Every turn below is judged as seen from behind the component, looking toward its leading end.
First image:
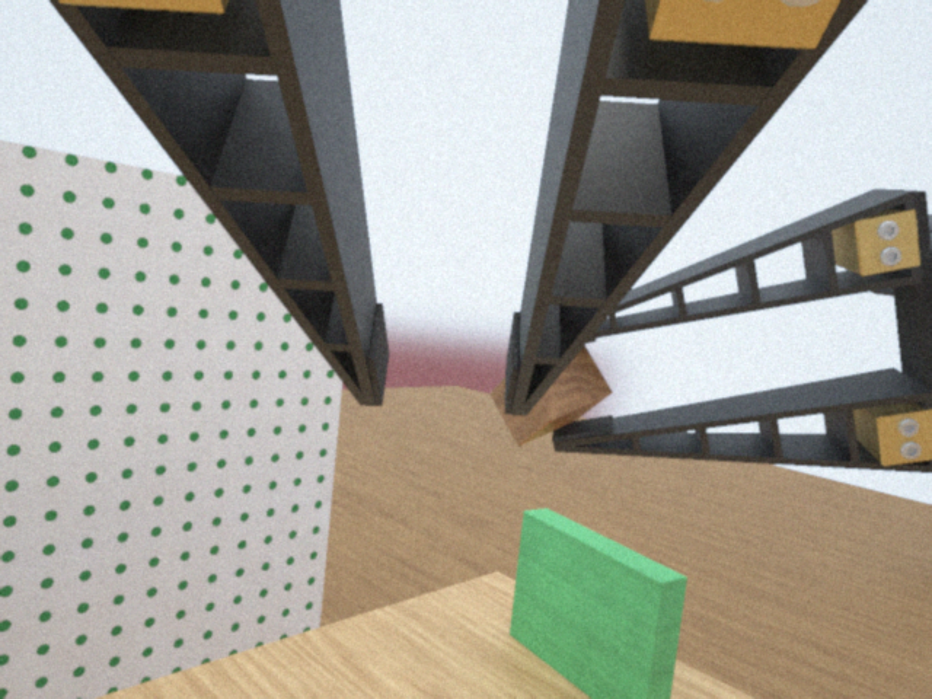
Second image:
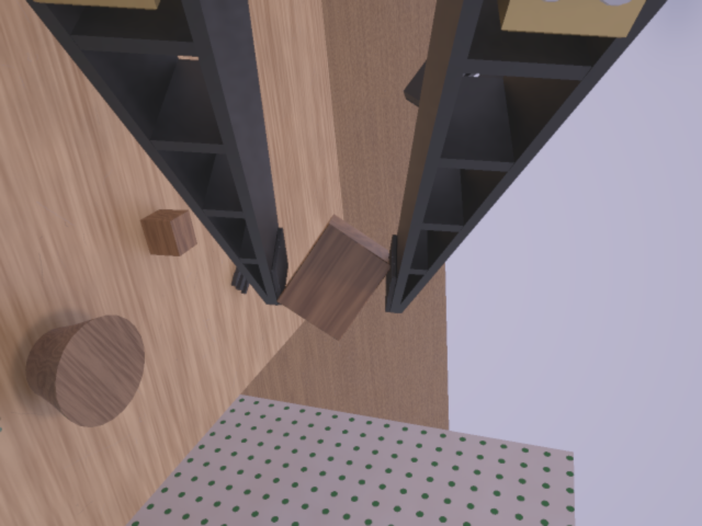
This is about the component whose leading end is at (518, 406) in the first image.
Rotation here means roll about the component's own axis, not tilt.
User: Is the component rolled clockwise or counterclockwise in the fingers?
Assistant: Clockwise
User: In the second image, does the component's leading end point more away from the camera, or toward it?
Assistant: Away
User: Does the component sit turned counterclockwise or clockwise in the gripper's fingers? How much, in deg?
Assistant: Clockwise, 31°
